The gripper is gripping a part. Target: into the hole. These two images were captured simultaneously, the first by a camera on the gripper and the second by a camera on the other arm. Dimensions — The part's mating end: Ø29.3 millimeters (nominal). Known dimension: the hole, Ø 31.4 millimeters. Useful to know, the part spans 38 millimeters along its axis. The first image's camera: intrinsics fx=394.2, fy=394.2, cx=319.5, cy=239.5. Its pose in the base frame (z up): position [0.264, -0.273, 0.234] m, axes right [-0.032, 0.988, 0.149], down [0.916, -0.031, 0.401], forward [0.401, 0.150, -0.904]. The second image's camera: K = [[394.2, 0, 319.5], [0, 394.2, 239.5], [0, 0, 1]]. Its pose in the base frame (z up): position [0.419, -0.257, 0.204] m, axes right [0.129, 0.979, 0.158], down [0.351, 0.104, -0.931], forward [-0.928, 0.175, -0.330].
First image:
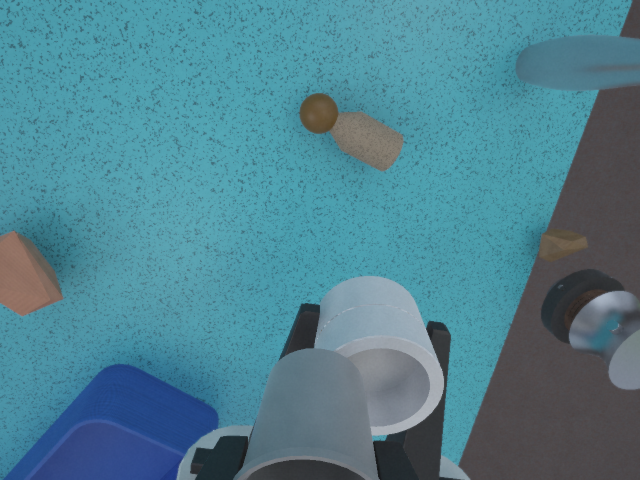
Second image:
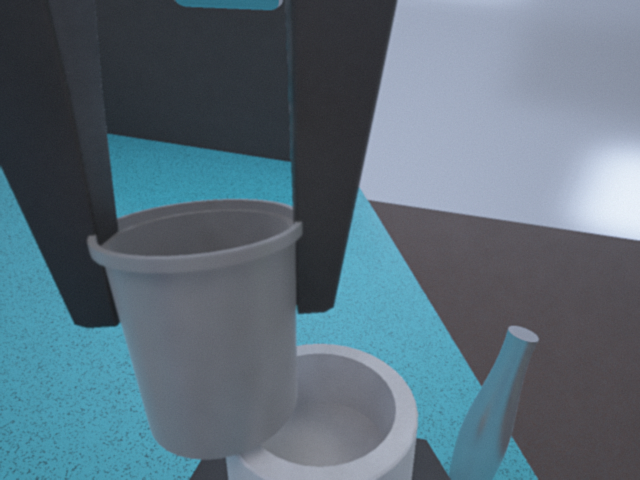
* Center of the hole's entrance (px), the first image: x=378, y=389
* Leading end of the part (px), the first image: x=315, y=388
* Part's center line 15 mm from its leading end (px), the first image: x=312, y=428
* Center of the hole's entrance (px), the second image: x=320, y=400
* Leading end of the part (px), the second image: x=225, y=398
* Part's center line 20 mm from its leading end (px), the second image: x=214, y=312
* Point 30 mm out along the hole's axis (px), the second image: x=320, y=270
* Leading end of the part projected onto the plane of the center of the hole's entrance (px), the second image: x=226, y=404
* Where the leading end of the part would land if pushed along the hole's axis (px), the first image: x=315, y=384
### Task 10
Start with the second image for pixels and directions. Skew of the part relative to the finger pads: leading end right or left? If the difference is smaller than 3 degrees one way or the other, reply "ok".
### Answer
ok
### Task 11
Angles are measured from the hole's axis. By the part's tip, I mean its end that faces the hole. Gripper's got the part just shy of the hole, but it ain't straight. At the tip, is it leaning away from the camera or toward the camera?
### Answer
Toward
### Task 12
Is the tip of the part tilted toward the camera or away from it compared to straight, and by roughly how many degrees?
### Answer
Toward the camera, 2°
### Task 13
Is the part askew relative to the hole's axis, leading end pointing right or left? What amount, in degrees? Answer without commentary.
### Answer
2 degrees right
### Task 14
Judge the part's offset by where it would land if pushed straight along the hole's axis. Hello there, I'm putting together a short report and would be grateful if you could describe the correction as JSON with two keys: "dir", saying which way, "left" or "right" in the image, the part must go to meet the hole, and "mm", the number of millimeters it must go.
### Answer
{"dir": "right", "mm": 19}
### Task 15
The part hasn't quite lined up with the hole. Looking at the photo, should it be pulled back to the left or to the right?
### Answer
It should be pulled back to the right.
